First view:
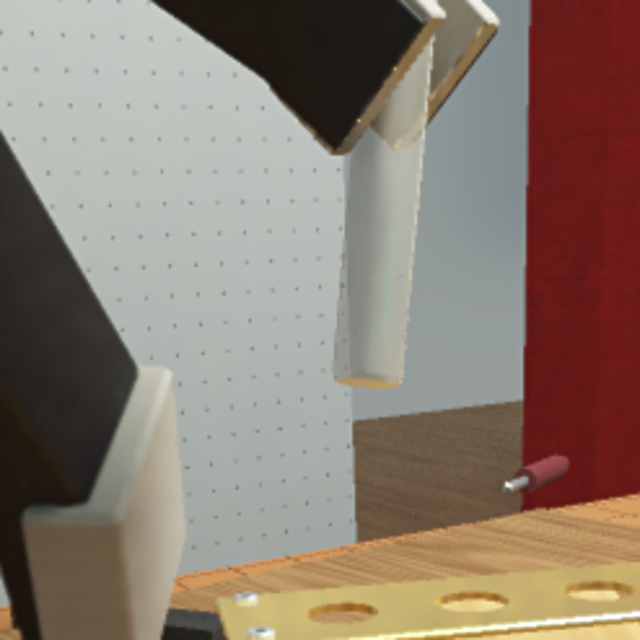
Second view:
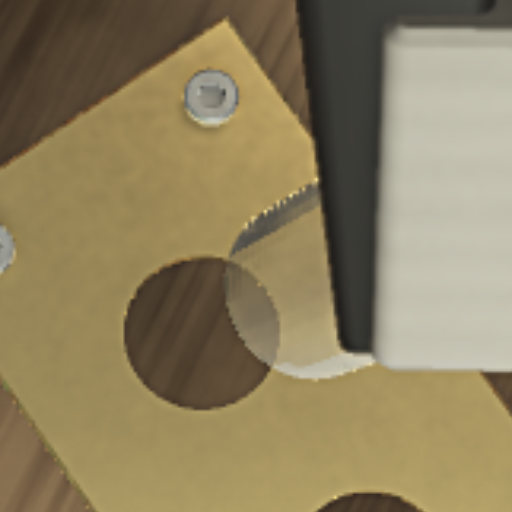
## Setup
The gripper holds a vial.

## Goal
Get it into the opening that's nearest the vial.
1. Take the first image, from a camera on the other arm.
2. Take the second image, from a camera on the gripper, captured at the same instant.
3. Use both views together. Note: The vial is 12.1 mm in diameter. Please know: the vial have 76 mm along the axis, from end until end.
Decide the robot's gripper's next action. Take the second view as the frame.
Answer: Tilt the vial's top 16 degrees to the left, pivoting on its bottom. Shift the vial 6 mm to the left and 4 mm toward the top of the picture. Then slide it straight in.
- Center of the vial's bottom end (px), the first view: [366, 383]
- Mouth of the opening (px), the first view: [342, 613]
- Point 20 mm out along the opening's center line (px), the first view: [337, 503]
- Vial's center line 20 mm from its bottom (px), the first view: [377, 263]
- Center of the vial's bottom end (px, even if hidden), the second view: [306, 291]
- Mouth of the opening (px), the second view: [201, 332]
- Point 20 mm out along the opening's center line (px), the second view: [209, 290]
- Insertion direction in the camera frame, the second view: [-0.06, 0.13, 0.99]
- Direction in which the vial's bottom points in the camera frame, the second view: [-0.33, 0.11, 0.94]
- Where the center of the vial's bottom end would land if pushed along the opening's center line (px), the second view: [269, 375]
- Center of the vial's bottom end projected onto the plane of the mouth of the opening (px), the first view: [373, 606]
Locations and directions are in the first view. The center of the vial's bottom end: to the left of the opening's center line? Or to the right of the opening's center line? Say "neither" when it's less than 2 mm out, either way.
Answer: Right
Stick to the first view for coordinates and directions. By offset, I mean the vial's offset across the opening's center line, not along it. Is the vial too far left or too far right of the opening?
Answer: right
